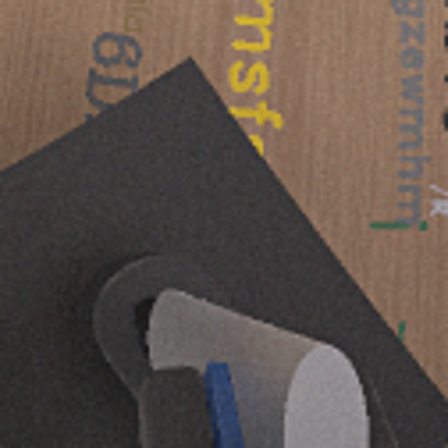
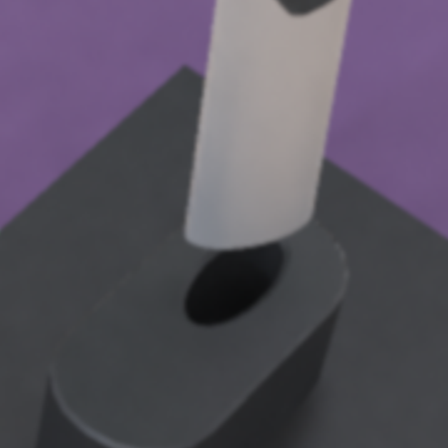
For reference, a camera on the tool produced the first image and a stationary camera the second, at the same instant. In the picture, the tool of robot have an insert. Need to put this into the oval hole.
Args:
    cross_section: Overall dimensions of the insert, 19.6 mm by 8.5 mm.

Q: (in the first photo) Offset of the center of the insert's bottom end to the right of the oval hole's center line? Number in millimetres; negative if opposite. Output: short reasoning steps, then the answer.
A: Tip at [172, 340], oval hole at [173, 342]
Gap along the axis ≈ 9.5 mm
Pushed straight in, it lands at [160, 335]
Its miss has a component of 12.8 px left
Scale that way ≈ 5.37 px/mm
Offset = 12.8 / 5.37 = 2.4 mm
So: -2.4
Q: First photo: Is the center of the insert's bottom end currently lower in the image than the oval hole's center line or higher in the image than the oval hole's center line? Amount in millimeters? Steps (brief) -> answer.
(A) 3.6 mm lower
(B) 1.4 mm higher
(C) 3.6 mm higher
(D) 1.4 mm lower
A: Tip at [172, 340], oval hole at [173, 342]
Gap along the axis ≈ 9.5 mm
Pushed straight in, it lands at [160, 335]
Its miss has a component of 7.0 px toward the top of the picture
Scale that way ≈ 4.99 px/mm
Offset = 7.0 / 4.99 = 1.4 mm
So: B
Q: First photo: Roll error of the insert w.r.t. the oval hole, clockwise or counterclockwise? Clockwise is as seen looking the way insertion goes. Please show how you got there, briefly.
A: Across its tip, its midline runs from [170, 290] to [174, 389]
Matched to the oval hole, that would run from [142, 299] to [202, 379]
So it's rolled about 32° clockwise
So: Clockwise
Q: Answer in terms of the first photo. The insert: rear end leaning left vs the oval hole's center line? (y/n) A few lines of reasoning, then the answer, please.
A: Tip at [172, 340]
50 mm back along its center line: [240, 383]
If it were straight, that would be at [259, 369]
The difference has a component of 19.2 px left
At about 7.47 px/mm, that's 19.2 / 7.47 = 2.6 mm
Its rear end leans asin(2.6 / 50) = 3° that way, so its tip points right
So: Yes
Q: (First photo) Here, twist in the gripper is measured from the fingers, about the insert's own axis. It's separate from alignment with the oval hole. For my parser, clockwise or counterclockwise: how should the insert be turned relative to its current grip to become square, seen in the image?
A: clockwise
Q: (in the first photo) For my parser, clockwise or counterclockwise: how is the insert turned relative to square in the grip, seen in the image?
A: counterclockwise
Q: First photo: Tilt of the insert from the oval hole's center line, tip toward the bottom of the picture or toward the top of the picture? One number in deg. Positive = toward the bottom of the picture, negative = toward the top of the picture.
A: -2
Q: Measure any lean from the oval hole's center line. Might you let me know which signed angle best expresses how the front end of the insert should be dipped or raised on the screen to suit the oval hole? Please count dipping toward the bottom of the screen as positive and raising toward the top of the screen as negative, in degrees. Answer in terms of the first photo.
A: +2°
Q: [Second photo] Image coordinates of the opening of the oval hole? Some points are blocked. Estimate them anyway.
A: [235, 276]
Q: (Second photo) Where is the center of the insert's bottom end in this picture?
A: [248, 222]
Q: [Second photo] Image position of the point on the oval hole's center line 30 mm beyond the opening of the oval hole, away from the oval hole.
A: [267, 146]
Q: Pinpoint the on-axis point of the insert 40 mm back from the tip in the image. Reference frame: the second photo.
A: [279, 31]
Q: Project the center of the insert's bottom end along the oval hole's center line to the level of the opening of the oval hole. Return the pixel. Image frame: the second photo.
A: [238, 262]
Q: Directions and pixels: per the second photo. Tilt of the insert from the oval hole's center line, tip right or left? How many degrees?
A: Right, 3 deg
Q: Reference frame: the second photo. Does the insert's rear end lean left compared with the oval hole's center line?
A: Yes
